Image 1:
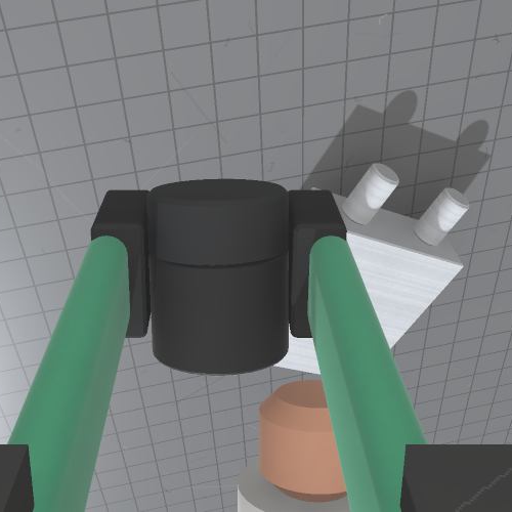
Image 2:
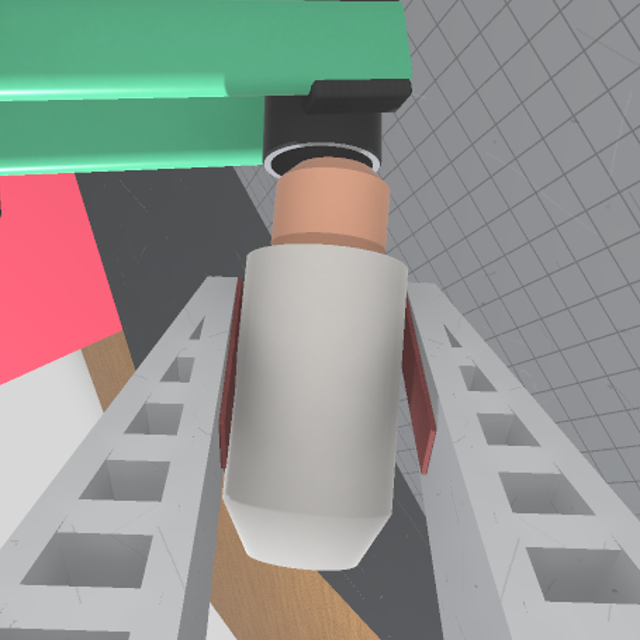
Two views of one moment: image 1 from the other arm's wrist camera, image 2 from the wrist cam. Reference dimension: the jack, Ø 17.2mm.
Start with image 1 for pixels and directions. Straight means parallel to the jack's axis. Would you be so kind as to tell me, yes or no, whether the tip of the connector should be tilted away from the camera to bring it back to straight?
No

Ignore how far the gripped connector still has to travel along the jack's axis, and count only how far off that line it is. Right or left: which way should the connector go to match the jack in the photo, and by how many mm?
Left, 14 mm

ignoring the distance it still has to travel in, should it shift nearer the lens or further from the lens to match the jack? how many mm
further from the lens, 1 mm
